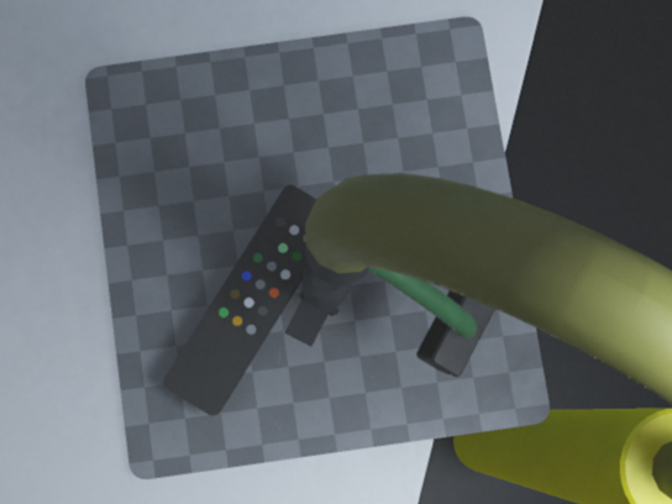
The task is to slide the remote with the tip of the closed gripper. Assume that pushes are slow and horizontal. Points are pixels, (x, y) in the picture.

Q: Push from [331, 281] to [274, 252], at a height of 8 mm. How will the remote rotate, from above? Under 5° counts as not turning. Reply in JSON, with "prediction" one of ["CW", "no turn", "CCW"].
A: {"prediction": "CCW"}
